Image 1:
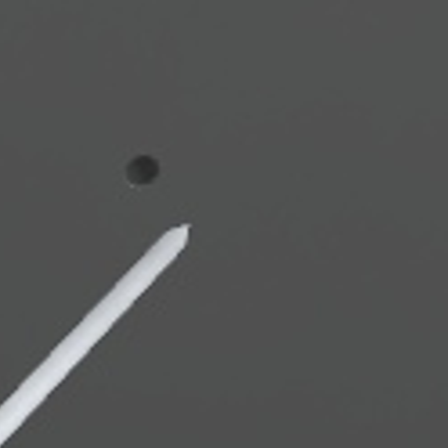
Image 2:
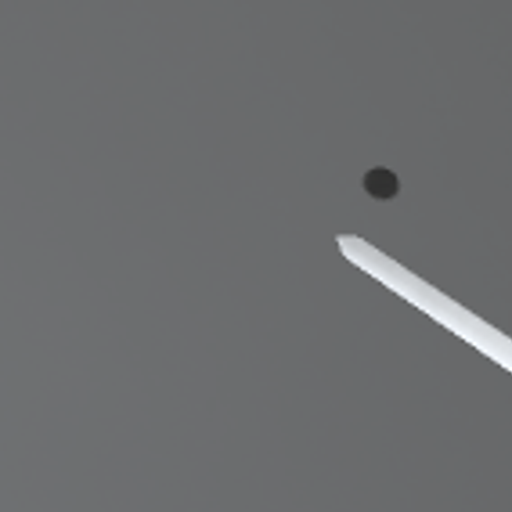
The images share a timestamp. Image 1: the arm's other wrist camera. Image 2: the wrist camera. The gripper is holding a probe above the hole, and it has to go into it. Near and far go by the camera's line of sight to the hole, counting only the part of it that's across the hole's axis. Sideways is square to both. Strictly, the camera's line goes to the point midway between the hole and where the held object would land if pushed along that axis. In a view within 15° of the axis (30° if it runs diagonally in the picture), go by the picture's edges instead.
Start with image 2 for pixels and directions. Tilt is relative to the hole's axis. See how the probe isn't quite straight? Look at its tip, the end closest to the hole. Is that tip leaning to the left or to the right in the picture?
Left
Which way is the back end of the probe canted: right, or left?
It's canted right.
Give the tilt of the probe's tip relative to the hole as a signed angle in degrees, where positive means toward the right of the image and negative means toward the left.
-28°
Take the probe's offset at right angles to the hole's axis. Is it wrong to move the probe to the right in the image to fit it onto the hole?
No
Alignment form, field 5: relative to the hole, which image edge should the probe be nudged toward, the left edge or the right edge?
Right edge
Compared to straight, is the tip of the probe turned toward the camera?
No
